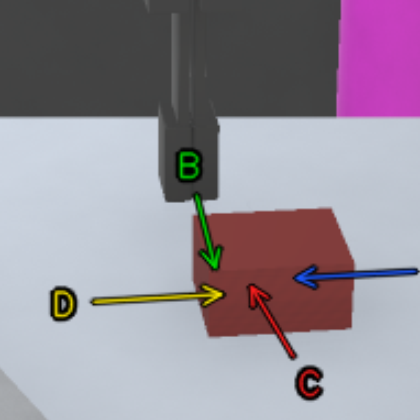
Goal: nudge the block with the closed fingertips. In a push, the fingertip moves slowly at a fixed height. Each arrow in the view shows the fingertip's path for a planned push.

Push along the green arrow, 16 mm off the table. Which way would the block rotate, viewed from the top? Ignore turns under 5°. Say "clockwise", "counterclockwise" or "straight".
counterclockwise
